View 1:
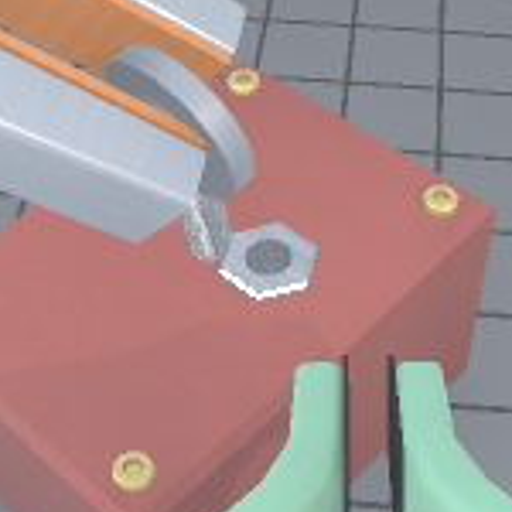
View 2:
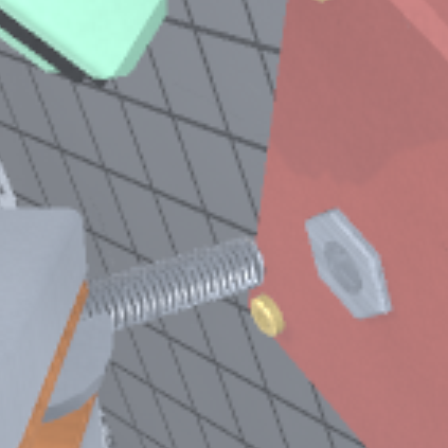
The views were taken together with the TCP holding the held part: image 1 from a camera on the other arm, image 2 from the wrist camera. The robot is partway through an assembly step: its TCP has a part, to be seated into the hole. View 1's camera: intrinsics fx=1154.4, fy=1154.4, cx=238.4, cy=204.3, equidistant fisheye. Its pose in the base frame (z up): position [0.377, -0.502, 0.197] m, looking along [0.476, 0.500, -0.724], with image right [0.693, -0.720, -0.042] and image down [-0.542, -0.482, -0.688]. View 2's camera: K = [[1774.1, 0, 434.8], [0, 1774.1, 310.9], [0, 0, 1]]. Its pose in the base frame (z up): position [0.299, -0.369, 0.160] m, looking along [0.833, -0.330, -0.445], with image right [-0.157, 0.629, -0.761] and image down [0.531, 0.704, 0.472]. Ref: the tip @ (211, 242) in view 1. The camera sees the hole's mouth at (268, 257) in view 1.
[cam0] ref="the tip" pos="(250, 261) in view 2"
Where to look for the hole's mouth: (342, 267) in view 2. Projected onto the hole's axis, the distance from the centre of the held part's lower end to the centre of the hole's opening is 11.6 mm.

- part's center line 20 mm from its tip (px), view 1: (186, 147)
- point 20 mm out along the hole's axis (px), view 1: (264, 141)
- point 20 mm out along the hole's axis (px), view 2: (175, 366)
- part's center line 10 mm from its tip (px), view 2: (155, 290)
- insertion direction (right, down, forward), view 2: [0.76, -0.47, 0.44]
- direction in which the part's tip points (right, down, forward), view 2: [0.78, -0.27, 0.57]
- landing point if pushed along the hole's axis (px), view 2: (350, 204)
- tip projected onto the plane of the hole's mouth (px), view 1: (217, 306)
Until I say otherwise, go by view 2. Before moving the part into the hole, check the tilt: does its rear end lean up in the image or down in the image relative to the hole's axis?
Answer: up
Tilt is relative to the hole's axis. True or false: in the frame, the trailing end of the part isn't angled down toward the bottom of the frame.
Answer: True
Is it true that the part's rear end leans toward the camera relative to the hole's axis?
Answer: yes
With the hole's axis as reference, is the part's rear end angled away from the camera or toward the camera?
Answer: toward
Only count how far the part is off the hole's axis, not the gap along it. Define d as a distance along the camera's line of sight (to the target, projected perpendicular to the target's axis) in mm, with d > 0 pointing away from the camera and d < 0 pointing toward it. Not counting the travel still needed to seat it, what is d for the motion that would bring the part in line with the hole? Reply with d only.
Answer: 8.7
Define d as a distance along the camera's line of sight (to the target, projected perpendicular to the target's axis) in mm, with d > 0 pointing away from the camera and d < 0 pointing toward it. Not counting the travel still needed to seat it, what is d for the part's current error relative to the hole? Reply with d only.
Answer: -8.7
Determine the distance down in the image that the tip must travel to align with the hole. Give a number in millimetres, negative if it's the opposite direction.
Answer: 4.9
